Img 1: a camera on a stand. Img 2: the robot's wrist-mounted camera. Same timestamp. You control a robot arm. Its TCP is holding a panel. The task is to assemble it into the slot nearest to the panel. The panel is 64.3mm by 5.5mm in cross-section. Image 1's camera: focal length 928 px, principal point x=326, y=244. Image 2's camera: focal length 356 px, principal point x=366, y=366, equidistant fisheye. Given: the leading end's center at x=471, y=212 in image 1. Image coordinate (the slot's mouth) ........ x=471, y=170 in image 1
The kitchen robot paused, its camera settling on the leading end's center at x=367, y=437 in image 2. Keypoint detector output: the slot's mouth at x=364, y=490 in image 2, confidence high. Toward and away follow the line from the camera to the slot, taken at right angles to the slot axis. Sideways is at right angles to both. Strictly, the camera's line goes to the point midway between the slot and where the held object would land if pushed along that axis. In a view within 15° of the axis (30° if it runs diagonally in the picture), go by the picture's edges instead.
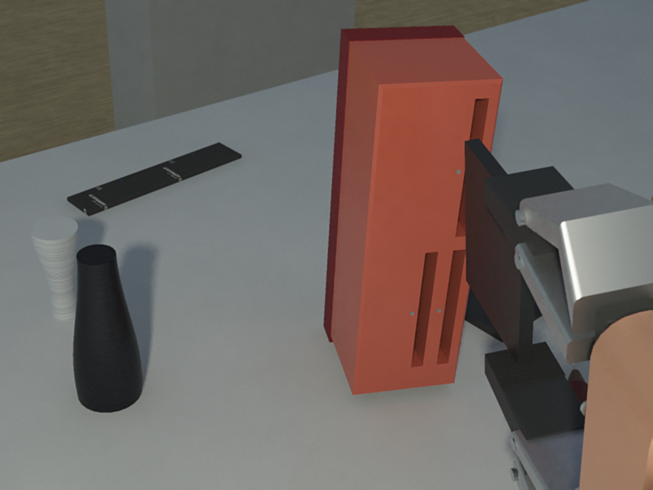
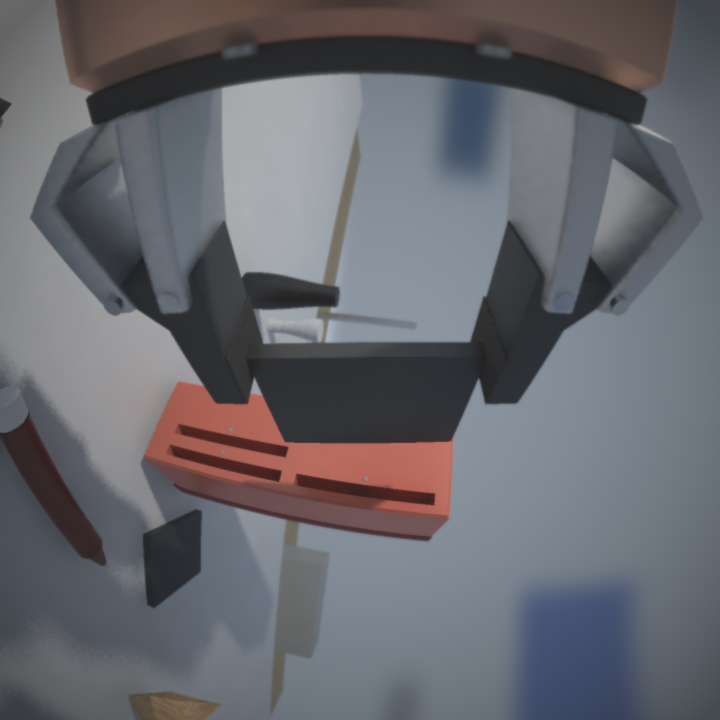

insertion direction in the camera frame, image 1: [-0.22, -0.54, 0.81]
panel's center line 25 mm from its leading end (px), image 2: x=367, y=404
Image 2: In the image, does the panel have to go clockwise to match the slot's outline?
Yes.
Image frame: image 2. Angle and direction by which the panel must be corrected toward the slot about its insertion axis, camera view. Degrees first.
9° clockwise
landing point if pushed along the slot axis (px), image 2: x=367, y=467
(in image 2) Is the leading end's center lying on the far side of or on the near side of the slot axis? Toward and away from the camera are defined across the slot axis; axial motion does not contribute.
far side
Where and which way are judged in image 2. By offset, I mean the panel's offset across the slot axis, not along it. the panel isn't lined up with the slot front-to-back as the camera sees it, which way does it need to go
forward, toward the camera
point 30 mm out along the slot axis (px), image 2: x=363, y=467
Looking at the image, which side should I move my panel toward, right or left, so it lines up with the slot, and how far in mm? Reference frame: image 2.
Left, 1.4 mm
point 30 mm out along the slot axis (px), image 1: x=498, y=207
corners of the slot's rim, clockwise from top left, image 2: x=296, y=473, x=435, y=493, x=434, y=505, x=293, y=484
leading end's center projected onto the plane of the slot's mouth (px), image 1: x=444, y=173
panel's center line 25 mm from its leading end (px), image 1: x=496, y=248
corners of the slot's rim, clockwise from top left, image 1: x=475, y=98, x=489, y=98, x=467, y=236, x=455, y=237
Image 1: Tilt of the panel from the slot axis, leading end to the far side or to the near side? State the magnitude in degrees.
near side, 1 deg
